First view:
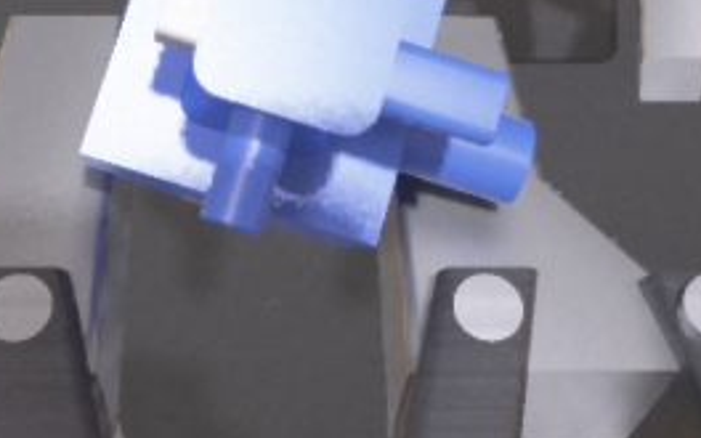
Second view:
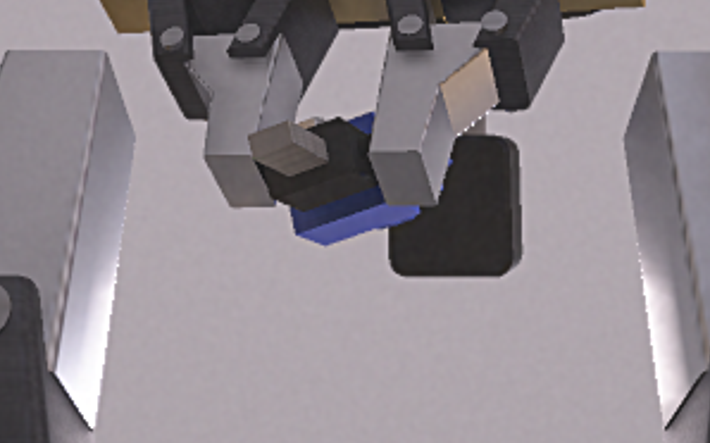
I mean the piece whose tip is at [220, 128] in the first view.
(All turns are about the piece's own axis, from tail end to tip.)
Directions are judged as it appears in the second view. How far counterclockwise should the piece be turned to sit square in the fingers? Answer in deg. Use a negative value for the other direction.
-17.0

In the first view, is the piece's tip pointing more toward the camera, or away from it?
Away

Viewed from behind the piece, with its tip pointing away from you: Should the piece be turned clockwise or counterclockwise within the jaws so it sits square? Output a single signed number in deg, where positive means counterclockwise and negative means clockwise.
17.0

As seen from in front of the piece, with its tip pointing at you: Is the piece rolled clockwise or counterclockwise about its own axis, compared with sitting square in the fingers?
Counterclockwise

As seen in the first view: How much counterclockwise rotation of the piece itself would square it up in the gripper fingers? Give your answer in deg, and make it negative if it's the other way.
17.0
